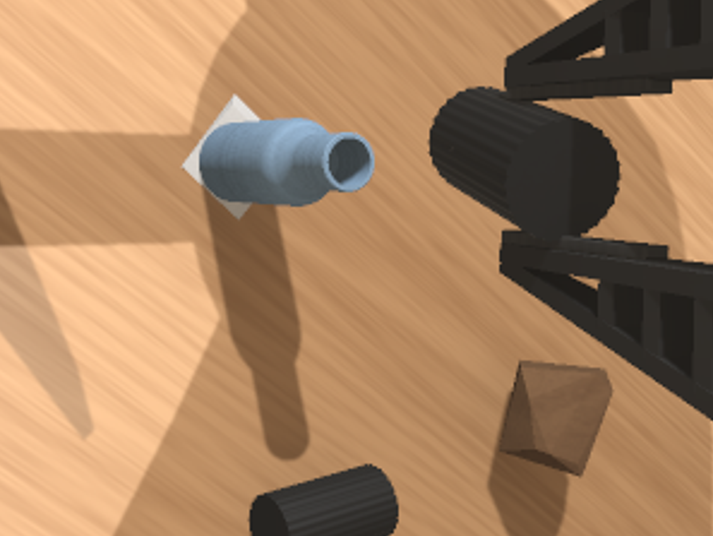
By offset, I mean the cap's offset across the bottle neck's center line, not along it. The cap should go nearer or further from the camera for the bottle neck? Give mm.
Further, 1 mm.
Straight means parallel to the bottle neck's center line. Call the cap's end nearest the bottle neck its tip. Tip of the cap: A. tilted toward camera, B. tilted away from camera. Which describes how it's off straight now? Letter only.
B
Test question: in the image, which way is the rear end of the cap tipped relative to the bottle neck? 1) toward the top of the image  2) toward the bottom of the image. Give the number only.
2
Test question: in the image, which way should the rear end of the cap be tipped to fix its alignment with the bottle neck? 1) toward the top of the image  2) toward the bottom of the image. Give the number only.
1
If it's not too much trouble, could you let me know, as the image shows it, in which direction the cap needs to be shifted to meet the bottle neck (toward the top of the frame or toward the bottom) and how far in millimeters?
Toward the bottom of the frame, 4 mm
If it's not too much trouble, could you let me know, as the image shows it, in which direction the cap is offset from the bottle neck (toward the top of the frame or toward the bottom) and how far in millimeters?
Toward the top of the frame, 4 mm
